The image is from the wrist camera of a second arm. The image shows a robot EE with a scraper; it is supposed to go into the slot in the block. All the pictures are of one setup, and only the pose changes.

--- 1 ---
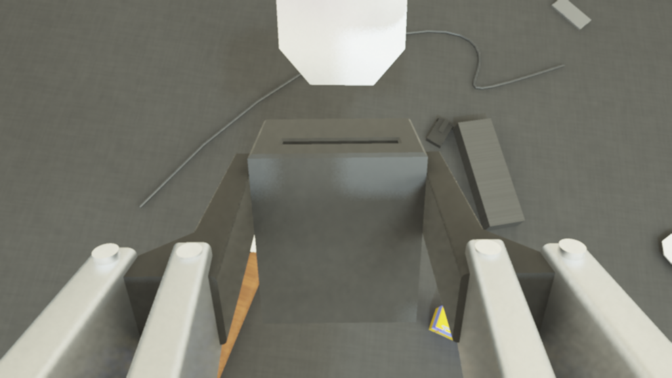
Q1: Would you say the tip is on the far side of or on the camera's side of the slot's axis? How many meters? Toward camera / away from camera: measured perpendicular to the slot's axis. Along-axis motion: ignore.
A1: 0.0090 m to the camera's side
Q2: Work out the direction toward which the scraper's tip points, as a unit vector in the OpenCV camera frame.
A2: [0.01, 0.91, 0.42]

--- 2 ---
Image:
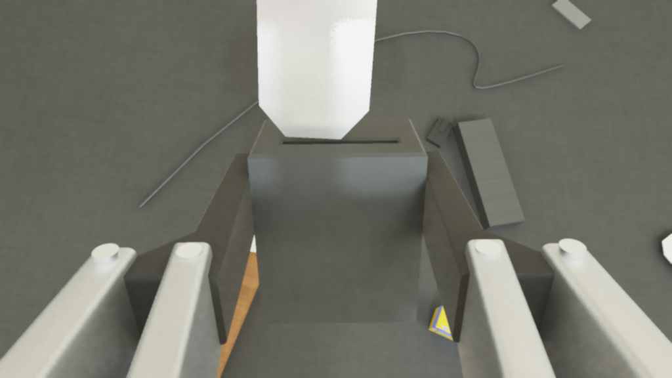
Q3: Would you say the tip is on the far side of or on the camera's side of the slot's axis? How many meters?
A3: 0.0013 m to the far side
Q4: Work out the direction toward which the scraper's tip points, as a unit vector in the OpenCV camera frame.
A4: [-0.04, 0.91, 0.42]

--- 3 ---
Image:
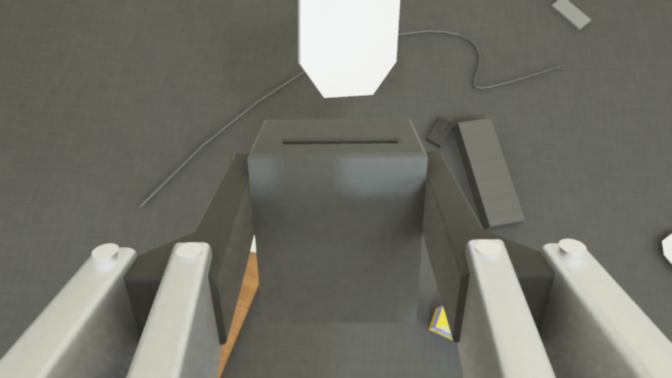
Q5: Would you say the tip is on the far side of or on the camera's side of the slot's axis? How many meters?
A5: 0.0001 m to the far side
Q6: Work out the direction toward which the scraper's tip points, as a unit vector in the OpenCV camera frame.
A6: [-0.02, 0.95, 0.32]

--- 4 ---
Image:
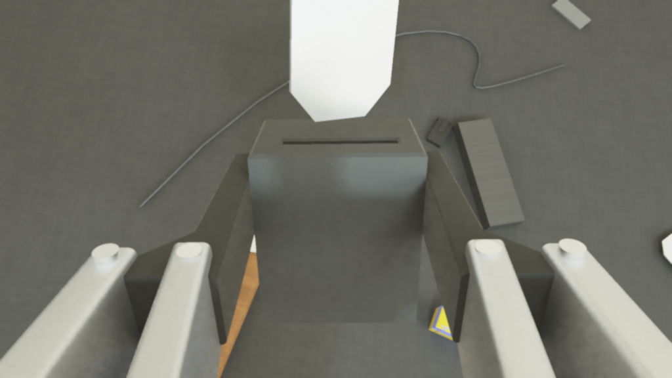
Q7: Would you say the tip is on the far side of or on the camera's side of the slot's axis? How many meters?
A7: 0.0020 m to the far side
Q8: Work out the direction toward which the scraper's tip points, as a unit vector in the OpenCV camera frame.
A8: [-0.05, 0.89, 0.45]

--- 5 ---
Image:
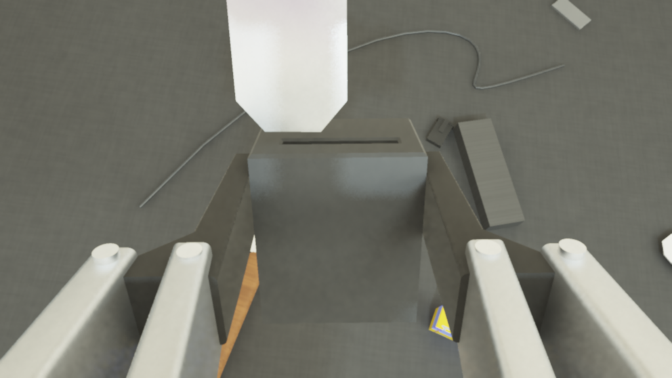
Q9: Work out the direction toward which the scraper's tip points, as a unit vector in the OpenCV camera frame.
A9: [0.01, 0.92, 0.40]

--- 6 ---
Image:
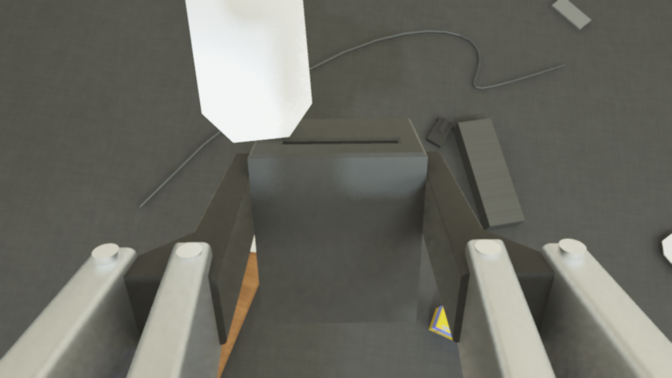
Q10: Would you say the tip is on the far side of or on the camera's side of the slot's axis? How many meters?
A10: 0.0022 m to the far side
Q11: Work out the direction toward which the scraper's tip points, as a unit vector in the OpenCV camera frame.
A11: [0.08, 0.96, 0.26]
